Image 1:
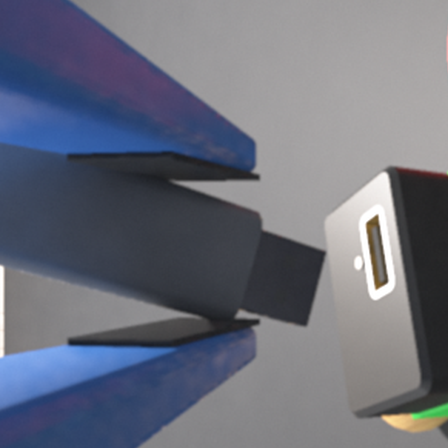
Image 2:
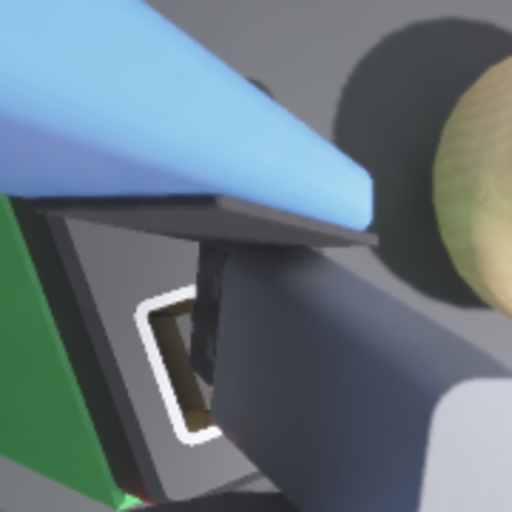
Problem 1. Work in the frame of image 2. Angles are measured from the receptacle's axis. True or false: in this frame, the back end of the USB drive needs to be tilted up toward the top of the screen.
True
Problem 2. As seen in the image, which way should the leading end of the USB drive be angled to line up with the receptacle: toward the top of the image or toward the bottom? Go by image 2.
bottom
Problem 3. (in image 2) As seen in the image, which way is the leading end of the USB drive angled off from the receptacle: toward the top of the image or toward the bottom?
top
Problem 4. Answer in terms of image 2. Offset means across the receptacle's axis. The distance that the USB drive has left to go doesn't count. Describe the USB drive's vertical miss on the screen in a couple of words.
Too far up
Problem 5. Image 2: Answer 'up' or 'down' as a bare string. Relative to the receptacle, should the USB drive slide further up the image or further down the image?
down
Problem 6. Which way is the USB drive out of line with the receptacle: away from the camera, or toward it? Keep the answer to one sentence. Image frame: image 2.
It is out of line toward the camera.
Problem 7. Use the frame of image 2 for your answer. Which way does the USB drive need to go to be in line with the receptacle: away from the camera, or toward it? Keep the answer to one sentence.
It needs to go away from the camera.
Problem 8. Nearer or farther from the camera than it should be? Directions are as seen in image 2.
nearer
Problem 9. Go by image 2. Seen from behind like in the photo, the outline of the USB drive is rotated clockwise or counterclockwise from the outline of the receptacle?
clockwise
